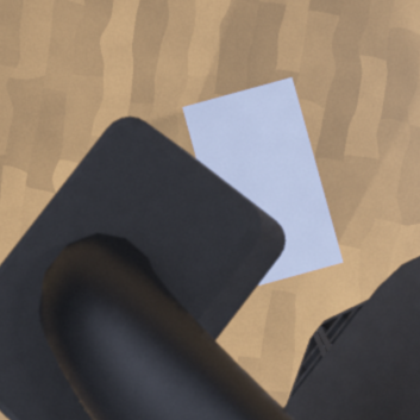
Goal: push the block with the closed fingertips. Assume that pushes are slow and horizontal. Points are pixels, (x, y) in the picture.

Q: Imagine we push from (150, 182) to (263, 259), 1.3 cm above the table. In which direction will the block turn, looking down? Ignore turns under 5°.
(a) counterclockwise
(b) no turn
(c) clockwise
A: a
